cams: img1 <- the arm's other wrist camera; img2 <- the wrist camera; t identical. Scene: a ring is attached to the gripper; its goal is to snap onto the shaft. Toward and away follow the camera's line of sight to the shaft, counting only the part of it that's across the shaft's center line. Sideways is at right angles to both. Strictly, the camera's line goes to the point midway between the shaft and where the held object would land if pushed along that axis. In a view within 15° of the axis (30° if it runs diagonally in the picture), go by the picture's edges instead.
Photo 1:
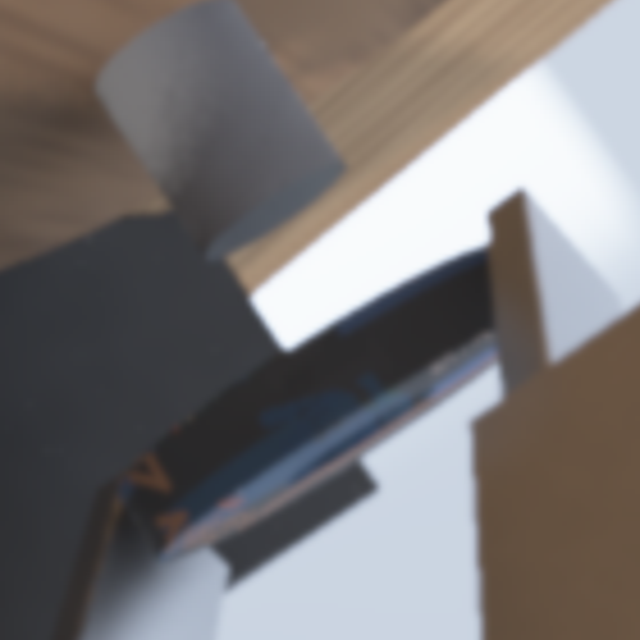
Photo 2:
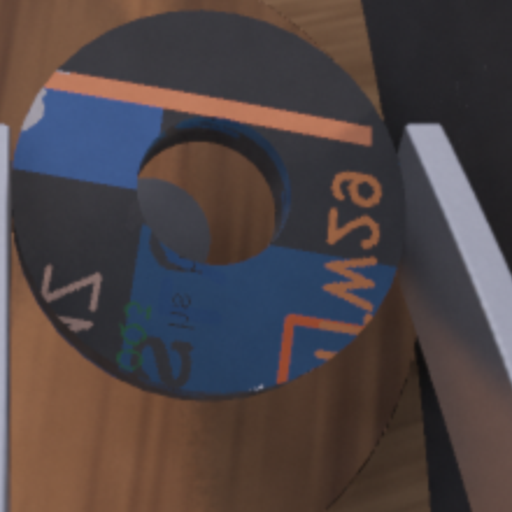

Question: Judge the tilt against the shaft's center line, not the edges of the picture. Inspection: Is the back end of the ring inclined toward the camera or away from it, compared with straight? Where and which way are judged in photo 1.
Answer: The back end is inclined 2.6° toward the camera.
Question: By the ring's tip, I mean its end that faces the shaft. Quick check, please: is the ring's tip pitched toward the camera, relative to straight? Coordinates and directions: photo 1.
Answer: No
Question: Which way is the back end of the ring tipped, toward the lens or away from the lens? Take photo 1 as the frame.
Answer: Toward the lens
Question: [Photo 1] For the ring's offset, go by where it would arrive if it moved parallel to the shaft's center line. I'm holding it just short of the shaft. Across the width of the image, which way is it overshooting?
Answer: To the left.
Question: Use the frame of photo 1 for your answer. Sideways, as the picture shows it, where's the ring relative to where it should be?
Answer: Too far left
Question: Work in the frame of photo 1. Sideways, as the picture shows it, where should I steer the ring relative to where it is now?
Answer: Further right
